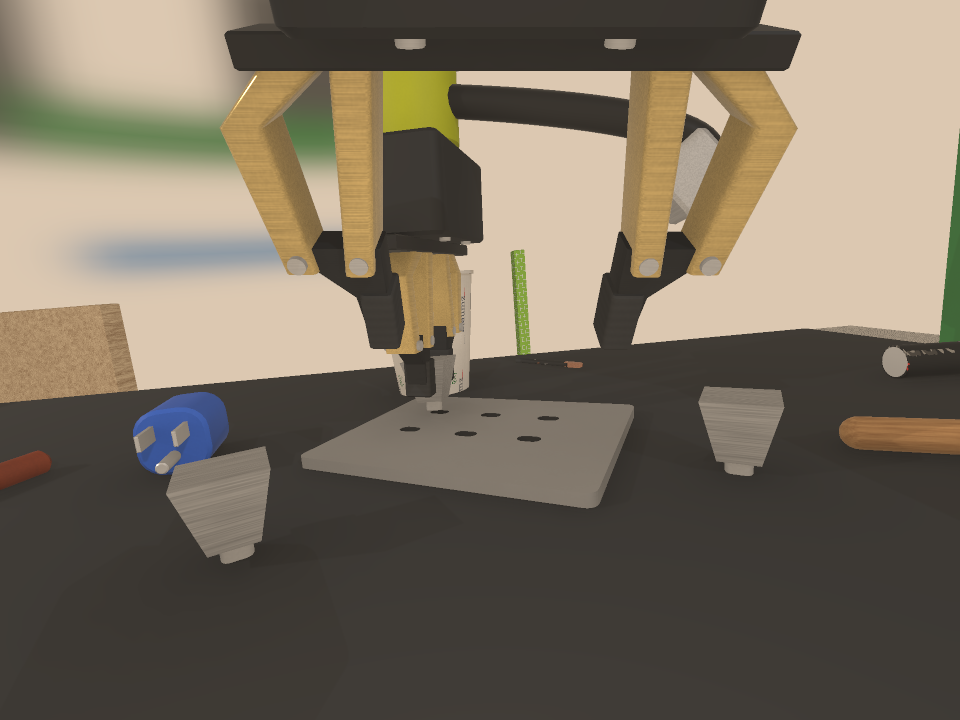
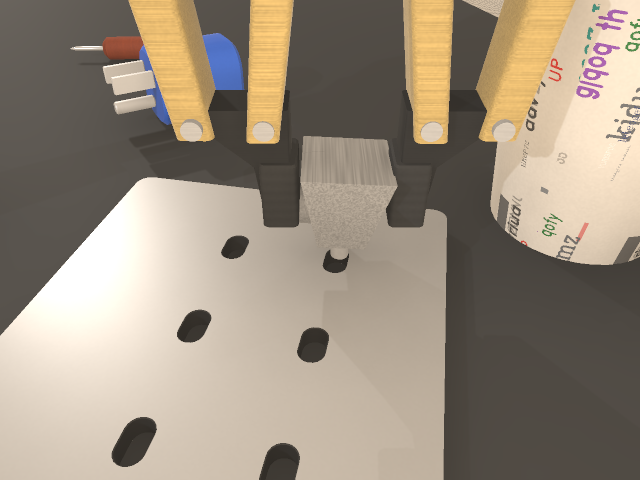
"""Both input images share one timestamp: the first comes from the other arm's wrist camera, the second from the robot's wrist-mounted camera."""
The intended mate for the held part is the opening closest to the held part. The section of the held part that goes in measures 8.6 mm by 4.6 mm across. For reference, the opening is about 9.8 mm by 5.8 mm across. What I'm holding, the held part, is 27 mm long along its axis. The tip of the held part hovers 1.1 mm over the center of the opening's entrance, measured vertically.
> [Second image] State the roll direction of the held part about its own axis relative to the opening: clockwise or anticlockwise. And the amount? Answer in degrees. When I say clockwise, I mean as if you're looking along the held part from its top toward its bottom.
11° anticlockwise
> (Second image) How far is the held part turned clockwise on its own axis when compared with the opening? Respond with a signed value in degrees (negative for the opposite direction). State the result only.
-11
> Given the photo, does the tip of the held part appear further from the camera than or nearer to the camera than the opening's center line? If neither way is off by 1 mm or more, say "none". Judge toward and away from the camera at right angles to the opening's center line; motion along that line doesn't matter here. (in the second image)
Further
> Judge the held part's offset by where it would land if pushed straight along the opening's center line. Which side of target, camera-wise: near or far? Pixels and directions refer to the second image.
Far.
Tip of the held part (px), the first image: (434, 409)
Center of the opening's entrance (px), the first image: (439, 411)
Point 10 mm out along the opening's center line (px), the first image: (437, 393)
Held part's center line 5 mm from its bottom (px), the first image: (433, 400)
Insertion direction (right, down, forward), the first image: [0.08, 0.98, 0.17]
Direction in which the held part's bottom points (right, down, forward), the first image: [0.10, 0.99, 0.12]
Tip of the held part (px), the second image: (338, 250)
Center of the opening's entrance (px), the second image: (336, 260)
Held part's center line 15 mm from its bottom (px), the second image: (343, 202)
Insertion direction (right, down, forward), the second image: [-0.01, 0.79, 0.61]
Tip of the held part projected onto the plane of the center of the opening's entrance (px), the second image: (338, 253)
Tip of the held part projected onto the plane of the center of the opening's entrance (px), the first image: (434, 411)
